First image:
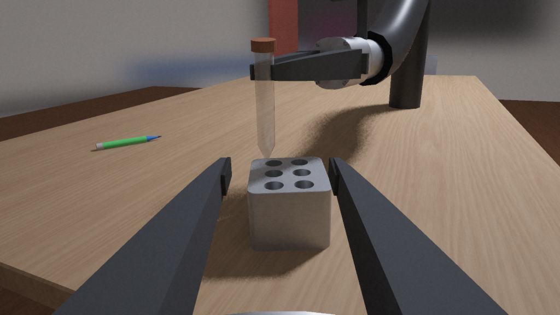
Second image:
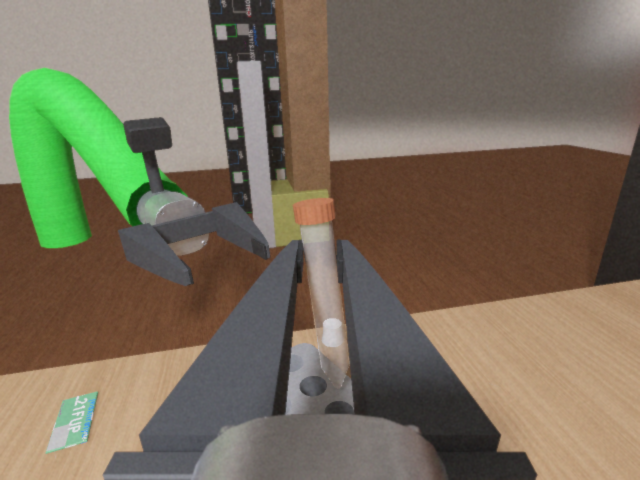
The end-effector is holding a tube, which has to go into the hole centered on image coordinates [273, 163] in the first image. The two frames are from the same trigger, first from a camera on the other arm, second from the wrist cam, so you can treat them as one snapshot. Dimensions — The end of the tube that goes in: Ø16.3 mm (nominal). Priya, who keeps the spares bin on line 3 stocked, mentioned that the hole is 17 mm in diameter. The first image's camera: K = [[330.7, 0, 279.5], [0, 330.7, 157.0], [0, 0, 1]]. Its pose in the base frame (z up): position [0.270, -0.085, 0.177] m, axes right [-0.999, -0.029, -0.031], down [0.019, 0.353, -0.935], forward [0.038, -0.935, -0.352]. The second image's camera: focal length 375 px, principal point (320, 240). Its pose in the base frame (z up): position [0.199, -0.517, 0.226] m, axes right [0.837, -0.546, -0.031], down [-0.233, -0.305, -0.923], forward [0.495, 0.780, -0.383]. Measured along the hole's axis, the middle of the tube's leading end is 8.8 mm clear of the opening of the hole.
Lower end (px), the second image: (338, 386)
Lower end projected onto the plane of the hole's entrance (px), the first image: (267, 166)
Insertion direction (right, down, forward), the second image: [0.03, 0.92, 0.38]
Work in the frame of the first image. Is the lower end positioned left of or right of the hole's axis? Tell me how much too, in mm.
Left, 6.5 mm
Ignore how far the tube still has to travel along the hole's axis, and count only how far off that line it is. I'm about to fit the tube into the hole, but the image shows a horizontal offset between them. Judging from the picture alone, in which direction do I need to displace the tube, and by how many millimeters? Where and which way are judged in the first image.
Right, 6.5 mm.
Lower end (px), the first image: (266, 158)
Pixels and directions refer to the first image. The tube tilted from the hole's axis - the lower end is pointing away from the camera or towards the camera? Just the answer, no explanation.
Away
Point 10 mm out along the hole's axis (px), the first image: (273, 153)
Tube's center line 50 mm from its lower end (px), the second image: (327, 308)
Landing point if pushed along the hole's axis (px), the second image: (338, 397)
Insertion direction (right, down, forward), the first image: [0.03, 0.94, 0.35]
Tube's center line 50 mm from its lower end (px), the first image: (265, 108)
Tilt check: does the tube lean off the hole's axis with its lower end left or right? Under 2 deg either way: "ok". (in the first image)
ok
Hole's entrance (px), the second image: (339, 412)
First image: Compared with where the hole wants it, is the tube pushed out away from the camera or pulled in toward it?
Pulled in
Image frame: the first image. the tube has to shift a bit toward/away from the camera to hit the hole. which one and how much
away, 8.7 mm
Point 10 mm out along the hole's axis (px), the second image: (339, 399)
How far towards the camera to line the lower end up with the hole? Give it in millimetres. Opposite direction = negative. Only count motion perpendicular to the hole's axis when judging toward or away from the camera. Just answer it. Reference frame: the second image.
10.8
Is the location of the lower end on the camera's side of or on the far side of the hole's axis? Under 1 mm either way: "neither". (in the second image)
Far side
